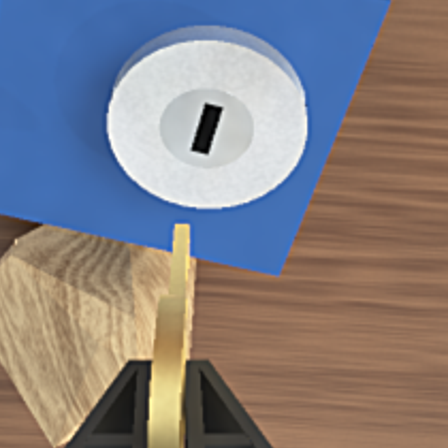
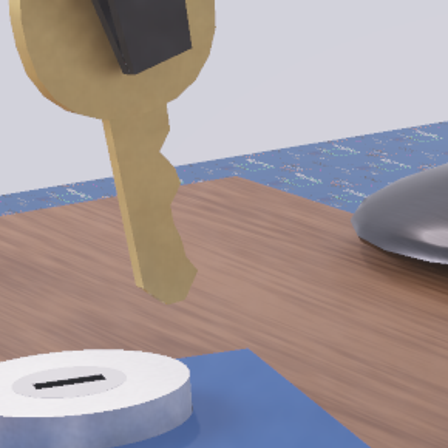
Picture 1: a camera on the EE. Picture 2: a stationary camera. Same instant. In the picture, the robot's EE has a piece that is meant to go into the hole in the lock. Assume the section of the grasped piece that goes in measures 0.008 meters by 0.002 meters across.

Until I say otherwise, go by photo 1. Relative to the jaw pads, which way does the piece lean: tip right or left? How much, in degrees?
3° right

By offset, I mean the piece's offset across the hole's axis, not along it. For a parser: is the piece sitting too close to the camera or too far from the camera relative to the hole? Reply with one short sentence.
It is too far from the camera.

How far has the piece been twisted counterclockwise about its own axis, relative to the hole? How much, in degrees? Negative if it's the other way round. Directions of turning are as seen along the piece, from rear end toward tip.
+13

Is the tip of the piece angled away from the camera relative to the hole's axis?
Yes

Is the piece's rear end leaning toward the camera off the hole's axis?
Yes
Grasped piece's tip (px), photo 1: (182, 236)
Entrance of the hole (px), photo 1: (206, 129)
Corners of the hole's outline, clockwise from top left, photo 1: (204, 102), (223, 107), (208, 154), (190, 150)
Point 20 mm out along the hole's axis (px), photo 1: (201, 213)
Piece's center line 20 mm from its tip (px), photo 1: (176, 321)
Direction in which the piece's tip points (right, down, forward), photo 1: [0.05, -0.44, 0.89]
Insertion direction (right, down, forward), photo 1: [0.07, -0.54, 0.84]
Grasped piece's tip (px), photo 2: (172, 300)
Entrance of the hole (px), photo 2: (69, 382)
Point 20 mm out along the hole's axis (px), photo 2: (52, 221)
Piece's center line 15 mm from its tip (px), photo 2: (149, 183)
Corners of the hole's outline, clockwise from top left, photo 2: (31, 384), (101, 374), (106, 379), (36, 390)
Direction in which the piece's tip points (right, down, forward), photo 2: [0.14, 0.91, 0.39]
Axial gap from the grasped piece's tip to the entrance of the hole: 8.3 mm
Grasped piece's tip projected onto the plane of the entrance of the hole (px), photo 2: (178, 365)
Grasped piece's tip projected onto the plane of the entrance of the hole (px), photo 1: (185, 201)

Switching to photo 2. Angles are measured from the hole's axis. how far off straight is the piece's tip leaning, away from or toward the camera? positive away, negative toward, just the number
+2°
